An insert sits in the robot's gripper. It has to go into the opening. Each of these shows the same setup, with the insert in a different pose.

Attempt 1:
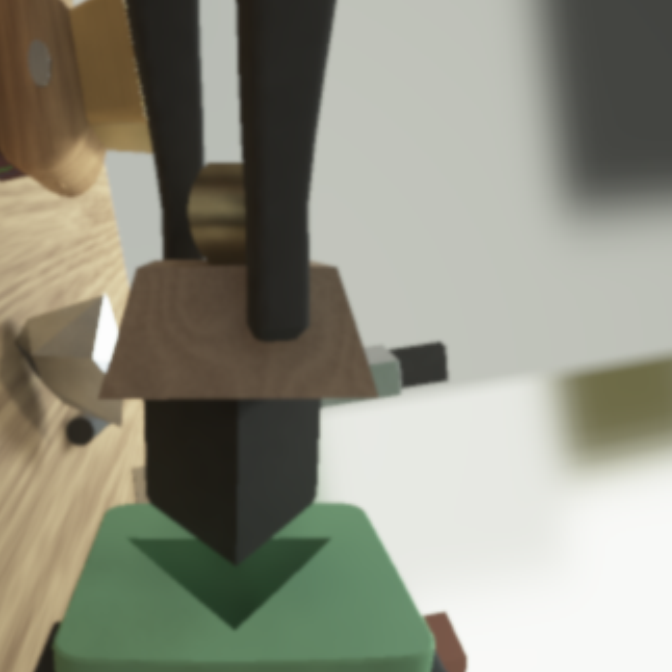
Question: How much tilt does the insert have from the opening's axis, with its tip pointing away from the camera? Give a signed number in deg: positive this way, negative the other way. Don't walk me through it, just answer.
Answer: 1
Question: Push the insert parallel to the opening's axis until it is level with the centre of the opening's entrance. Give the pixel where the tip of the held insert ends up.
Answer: (232, 559)

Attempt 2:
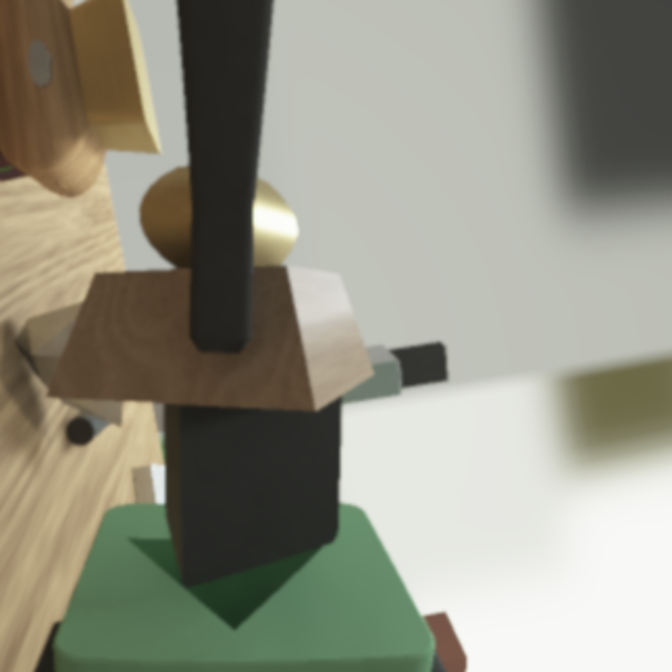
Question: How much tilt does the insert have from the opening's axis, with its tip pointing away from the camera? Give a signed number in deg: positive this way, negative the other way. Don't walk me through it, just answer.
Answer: -4
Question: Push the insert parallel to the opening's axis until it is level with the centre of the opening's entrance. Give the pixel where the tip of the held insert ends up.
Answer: (228, 582)

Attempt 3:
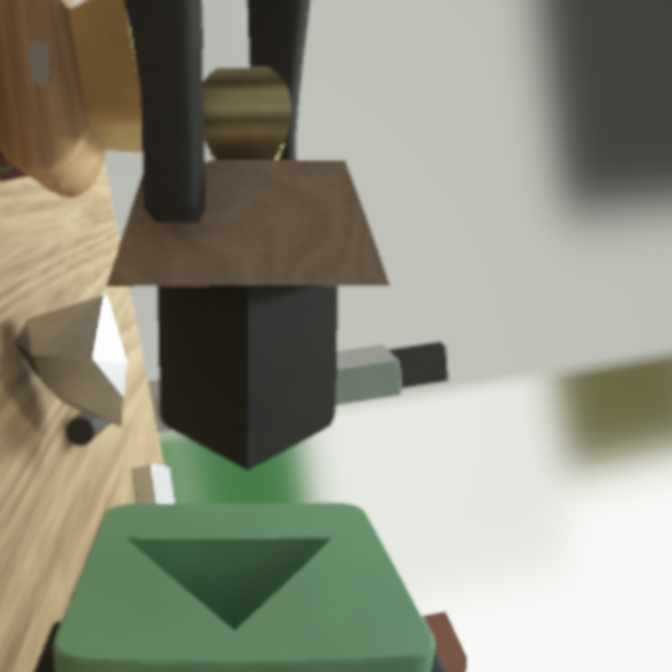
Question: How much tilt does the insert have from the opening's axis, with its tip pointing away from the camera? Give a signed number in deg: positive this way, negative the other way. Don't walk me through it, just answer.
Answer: 0
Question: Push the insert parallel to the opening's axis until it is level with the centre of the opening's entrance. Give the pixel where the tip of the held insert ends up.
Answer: (245, 557)

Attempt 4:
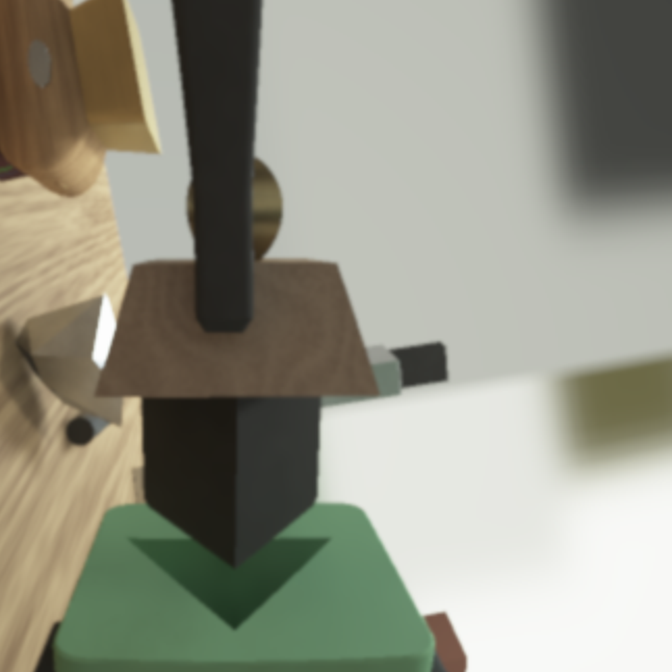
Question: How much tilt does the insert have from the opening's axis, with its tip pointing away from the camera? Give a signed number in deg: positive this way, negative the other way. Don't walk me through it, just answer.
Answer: 0
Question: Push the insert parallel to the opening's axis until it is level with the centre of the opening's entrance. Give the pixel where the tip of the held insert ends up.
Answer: (231, 564)

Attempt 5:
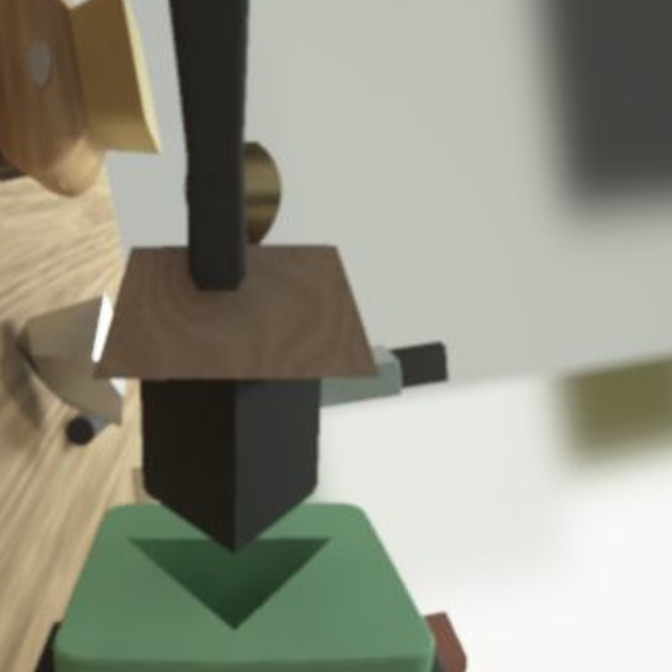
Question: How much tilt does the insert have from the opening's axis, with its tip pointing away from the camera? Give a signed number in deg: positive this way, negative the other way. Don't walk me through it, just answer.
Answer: 0
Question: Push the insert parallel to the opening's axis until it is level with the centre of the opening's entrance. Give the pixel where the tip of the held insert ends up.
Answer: (230, 564)

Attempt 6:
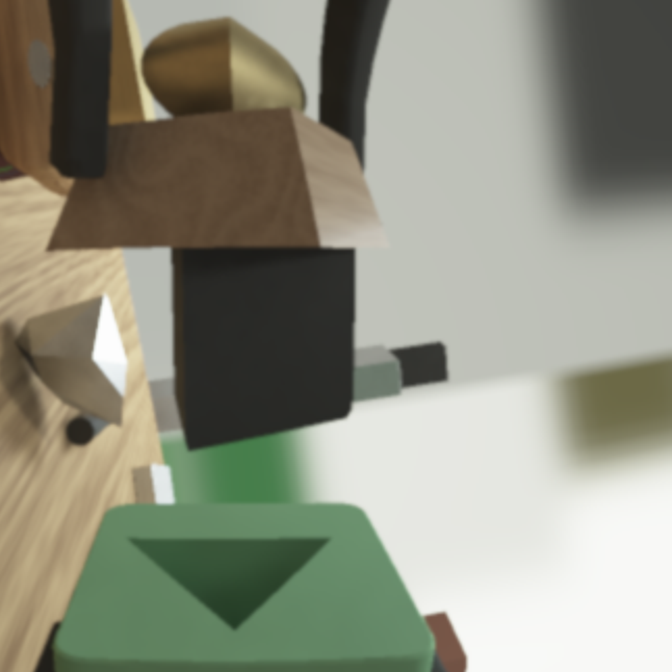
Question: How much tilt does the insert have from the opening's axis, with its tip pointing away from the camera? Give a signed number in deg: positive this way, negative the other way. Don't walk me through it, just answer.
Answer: 0
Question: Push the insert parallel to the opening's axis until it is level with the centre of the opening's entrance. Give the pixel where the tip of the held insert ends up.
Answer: (236, 579)

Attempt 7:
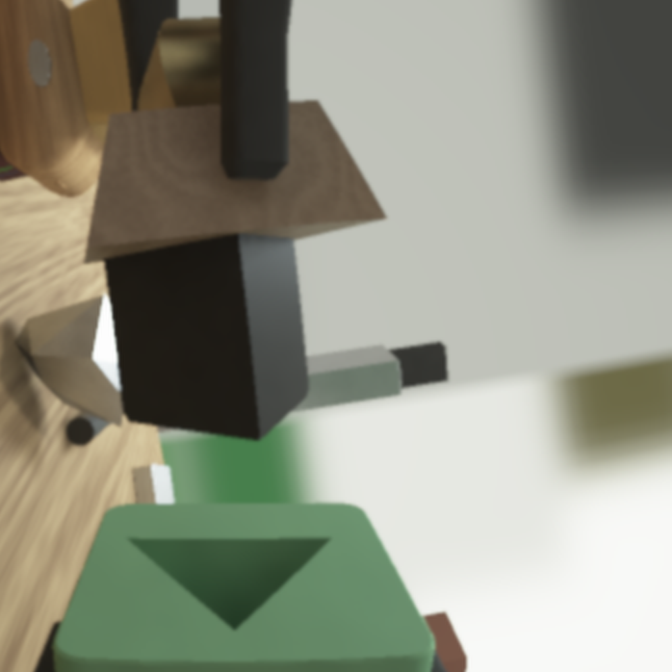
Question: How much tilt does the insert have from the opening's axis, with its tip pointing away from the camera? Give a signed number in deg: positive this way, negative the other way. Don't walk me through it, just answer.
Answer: -3
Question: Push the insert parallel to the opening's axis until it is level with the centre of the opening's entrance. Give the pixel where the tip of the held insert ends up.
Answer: (229, 580)
